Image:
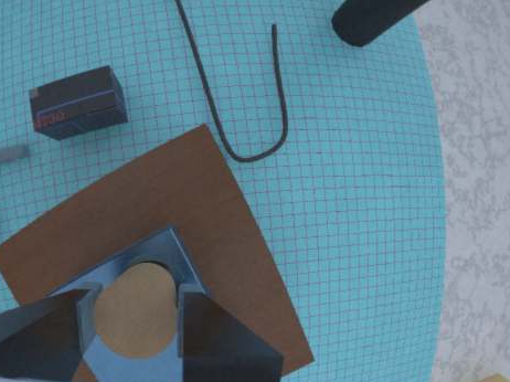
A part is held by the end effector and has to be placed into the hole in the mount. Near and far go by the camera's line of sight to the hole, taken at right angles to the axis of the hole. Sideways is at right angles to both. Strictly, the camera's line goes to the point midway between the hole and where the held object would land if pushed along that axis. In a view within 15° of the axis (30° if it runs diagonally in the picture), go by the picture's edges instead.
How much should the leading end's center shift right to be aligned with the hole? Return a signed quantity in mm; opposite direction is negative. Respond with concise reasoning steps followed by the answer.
Leading end at [147, 290], hole at [150, 290]
Gap along the axis ≈ 2.1 mm
Pushed straight in, it lands at [147, 289]
Its miss has a component of 3.4 px left
Scale that way ≈ 1.9 px/mm
Offset = 3.4 / 1.9 = 1.8 mm
Final answer: +1.8
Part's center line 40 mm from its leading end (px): [136, 316]
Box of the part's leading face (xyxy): [119, 262, 175, 317]
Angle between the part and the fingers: 0°
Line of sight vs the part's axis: 16°
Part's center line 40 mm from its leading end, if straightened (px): [136, 316]
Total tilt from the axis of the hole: 0°
